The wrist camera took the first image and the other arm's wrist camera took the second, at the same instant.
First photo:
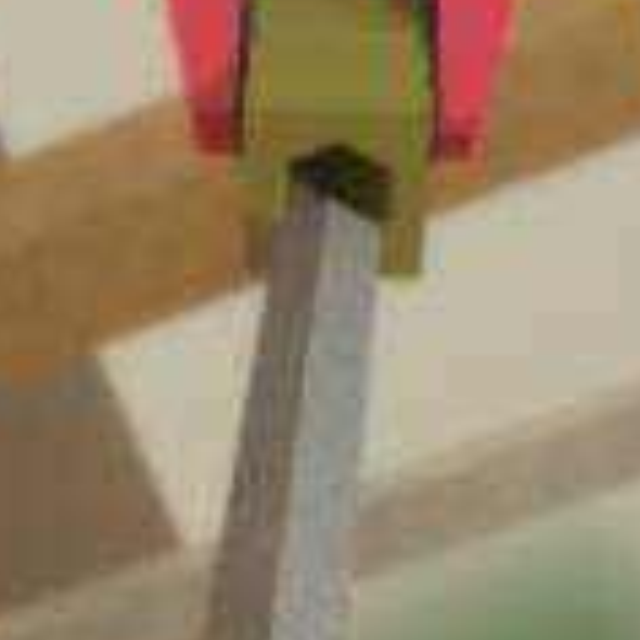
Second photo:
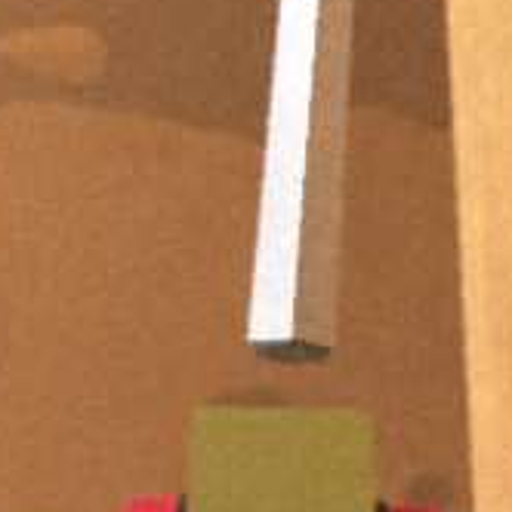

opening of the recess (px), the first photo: (335, 195)
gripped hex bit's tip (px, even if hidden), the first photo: (328, 244)
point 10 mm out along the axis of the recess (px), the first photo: (334, 271)
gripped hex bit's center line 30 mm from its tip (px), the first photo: (291, 534)
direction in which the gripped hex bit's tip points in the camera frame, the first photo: [0.15, -0.45, 0.88]
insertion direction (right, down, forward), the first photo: [0.09, -0.45, 0.89]
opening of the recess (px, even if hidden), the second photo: (284, 423)
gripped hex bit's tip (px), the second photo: (291, 355)
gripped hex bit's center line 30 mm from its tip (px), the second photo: (313, 67)
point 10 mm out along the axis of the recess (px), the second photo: (286, 307)
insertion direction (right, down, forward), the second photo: [-0.03, 0.87, -0.50]
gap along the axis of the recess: 5.8 mm
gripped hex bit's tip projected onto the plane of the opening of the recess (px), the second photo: (290, 424)
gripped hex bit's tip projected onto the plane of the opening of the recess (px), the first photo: (329, 201)

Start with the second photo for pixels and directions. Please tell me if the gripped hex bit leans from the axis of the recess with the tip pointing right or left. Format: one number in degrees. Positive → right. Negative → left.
-4

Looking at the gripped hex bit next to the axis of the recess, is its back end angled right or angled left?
right

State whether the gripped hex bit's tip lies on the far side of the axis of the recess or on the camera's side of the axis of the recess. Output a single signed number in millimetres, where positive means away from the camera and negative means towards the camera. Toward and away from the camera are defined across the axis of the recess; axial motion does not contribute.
0.5

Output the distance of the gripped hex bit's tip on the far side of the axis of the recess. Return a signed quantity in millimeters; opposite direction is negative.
0.5
